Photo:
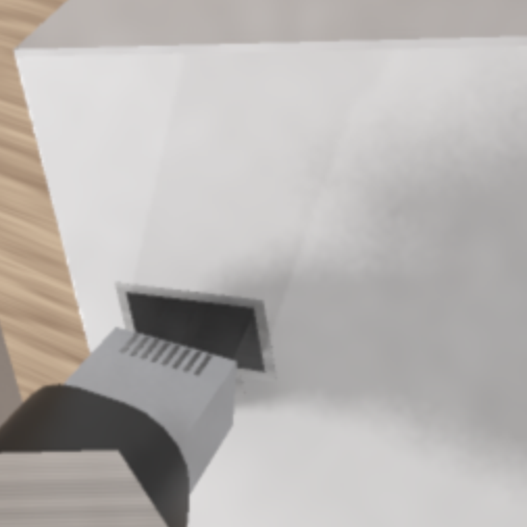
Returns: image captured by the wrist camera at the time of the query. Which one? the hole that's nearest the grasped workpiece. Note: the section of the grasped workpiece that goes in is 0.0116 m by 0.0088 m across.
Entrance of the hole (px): [193, 330]
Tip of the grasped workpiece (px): [174, 373]
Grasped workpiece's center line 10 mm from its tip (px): [129, 432]
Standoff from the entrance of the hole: 2.6 mm
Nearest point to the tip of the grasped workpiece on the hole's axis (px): [184, 348]
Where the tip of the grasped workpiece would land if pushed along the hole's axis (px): [183, 355]

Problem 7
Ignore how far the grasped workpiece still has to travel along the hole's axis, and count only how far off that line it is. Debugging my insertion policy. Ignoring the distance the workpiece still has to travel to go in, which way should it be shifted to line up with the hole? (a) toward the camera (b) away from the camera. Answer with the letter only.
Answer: a

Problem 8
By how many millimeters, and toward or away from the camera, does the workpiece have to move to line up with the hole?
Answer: 3.5 mm toward the camera.

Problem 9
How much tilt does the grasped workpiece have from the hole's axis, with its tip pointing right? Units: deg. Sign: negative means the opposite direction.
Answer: 6

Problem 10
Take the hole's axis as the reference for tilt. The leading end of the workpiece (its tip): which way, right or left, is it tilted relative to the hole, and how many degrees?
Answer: Right, 6°

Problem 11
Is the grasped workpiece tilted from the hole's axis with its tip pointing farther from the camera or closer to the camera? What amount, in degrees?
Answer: Farther, 9 degrees

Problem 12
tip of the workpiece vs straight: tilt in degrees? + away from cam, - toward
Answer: +9°

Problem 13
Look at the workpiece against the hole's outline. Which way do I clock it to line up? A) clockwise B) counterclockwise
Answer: B

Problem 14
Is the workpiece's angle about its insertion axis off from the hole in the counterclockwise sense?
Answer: No.
